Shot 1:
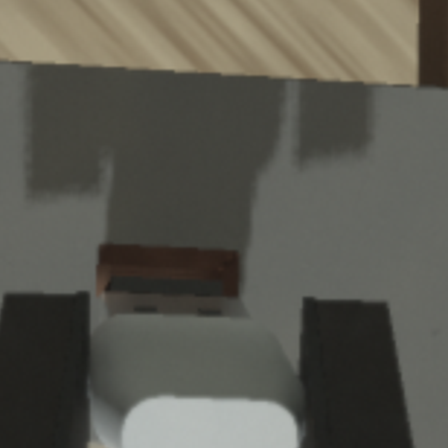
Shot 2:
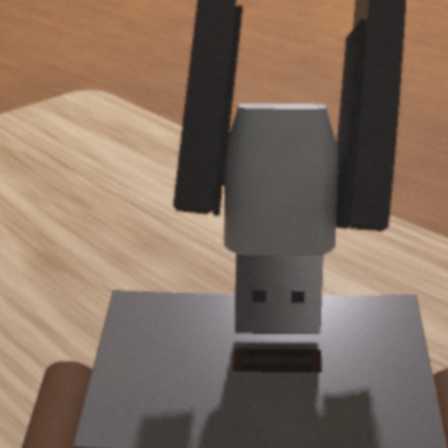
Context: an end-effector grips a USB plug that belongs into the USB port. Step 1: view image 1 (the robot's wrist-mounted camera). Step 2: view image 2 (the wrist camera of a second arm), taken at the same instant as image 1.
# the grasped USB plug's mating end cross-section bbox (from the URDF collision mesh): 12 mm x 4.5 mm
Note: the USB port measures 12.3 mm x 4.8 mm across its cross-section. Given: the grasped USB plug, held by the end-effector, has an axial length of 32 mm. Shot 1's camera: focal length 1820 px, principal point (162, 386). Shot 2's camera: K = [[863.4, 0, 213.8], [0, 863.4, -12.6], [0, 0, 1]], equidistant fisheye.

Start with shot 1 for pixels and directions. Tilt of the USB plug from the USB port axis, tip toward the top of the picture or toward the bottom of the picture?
up
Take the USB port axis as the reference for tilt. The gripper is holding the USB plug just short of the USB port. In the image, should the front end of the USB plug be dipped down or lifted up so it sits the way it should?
down
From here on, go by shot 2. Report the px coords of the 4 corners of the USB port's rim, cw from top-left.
(233, 348), (321, 349), (322, 372), (231, 371)
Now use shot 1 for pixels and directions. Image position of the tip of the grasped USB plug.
(170, 320)
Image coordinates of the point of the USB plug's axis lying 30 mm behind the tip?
(207, 430)
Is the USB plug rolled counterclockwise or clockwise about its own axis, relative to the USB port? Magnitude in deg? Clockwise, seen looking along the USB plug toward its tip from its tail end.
0°
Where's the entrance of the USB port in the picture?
(168, 274)
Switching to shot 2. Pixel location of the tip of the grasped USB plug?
(277, 329)
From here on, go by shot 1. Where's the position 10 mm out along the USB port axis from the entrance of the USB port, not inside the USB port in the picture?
(181, 257)
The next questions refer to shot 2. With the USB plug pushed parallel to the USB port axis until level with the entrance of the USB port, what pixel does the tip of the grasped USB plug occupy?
(276, 340)
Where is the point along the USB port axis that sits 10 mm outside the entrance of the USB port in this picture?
(279, 307)
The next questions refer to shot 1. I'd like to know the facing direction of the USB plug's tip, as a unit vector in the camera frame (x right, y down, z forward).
[-0.08, -0.29, 0.95]
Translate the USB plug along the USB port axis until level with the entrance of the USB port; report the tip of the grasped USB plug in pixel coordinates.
(167, 323)
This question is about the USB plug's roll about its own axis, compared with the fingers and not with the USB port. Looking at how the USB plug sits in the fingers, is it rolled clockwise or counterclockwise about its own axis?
clockwise
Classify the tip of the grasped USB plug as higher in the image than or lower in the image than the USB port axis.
lower
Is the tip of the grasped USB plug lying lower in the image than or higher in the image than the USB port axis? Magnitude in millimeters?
lower, 4.2 mm
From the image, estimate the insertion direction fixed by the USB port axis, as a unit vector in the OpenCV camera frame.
[-0.10, 0.08, 0.99]
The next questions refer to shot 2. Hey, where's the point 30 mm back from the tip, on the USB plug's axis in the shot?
(282, 120)
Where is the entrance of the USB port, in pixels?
(277, 360)
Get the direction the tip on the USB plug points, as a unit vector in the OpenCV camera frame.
[-0.01, 1.00, -0.03]
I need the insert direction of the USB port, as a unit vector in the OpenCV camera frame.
[0.01, 0.94, 0.33]
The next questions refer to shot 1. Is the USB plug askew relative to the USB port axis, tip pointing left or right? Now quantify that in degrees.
right, 1°
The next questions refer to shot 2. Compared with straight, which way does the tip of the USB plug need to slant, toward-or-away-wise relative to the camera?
Away from the camera
